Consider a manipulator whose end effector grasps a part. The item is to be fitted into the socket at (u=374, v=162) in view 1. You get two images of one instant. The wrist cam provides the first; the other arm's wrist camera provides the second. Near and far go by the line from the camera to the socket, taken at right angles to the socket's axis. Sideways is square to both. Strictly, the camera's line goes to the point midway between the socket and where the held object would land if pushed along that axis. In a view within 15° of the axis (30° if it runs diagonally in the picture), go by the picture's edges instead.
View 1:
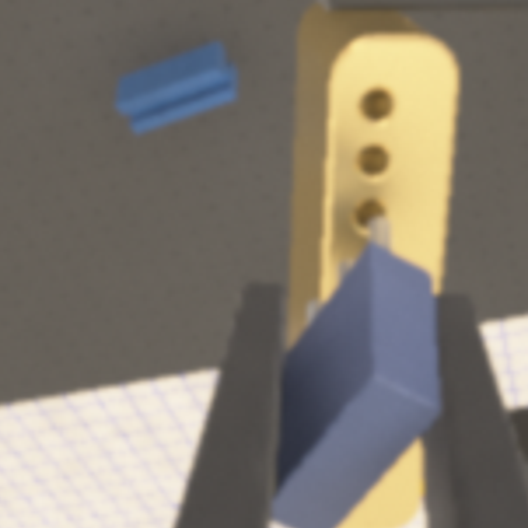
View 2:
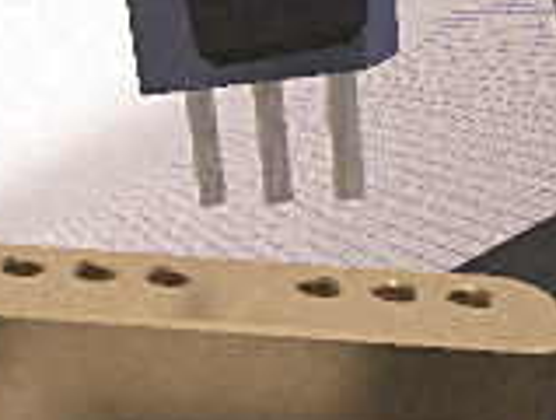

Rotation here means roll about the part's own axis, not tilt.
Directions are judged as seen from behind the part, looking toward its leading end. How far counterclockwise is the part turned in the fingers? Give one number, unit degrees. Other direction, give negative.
-28
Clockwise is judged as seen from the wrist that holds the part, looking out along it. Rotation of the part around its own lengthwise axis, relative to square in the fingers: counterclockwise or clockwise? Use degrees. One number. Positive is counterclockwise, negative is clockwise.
-28
